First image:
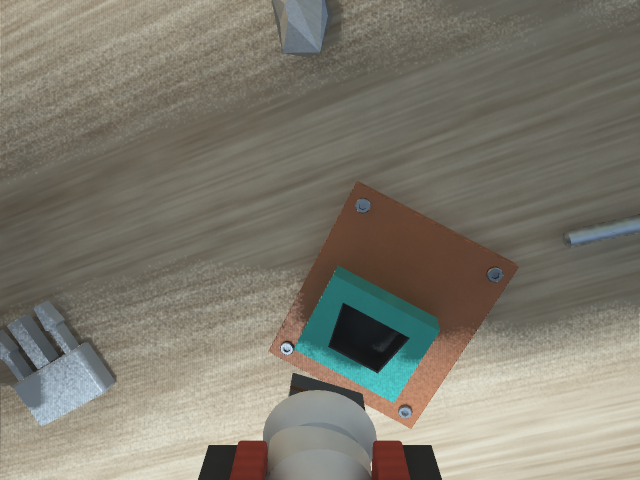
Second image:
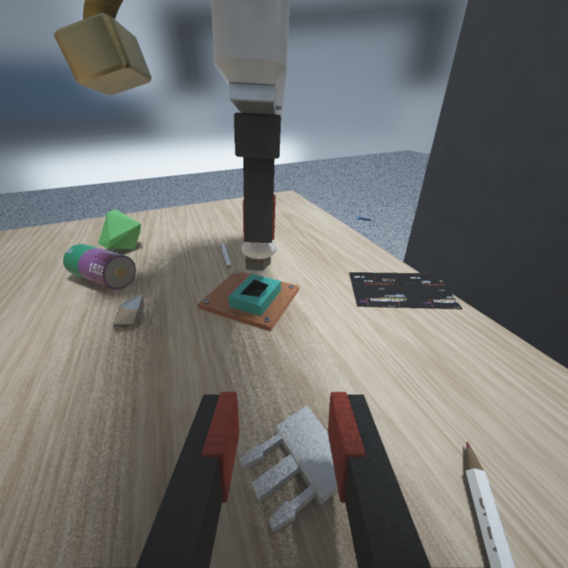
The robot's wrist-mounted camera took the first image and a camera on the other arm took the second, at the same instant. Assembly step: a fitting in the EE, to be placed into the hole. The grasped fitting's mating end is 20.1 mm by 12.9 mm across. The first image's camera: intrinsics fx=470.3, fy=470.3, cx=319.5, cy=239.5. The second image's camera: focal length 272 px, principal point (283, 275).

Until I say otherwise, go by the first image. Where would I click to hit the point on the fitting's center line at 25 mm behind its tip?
(320, 471)
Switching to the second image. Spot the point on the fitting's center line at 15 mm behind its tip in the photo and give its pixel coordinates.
(259, 247)
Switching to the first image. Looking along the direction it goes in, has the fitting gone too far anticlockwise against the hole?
Yes
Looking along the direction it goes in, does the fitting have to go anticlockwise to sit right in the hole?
No
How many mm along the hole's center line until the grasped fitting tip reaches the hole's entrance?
28 mm
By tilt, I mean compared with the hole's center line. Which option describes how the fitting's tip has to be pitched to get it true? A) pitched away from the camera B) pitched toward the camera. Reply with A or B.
A
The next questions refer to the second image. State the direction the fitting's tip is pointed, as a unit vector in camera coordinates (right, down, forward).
[-0.04, 0.91, 0.40]
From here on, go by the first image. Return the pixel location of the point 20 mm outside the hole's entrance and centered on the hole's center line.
(359, 371)
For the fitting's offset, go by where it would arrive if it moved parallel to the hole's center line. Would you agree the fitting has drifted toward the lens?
No
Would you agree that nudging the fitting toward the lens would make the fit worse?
No
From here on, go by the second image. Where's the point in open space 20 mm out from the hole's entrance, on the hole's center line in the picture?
(253, 268)
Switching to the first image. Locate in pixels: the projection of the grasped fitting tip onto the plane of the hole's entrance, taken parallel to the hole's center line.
(333, 354)
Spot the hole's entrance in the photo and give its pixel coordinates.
(364, 340)
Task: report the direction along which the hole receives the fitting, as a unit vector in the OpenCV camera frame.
[0.16, -0.23, 0.96]
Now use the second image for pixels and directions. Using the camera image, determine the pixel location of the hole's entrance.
(255, 288)
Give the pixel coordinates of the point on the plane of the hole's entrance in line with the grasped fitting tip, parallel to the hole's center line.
(261, 295)
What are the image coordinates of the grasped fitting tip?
(259, 266)
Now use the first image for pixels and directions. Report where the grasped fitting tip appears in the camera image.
(320, 401)
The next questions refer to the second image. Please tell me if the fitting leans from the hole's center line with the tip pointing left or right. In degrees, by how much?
left, 5 degrees
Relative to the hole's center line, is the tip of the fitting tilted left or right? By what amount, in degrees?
left, 5 degrees
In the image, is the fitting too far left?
No
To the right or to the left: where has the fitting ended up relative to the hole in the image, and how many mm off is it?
To the right, 5 mm
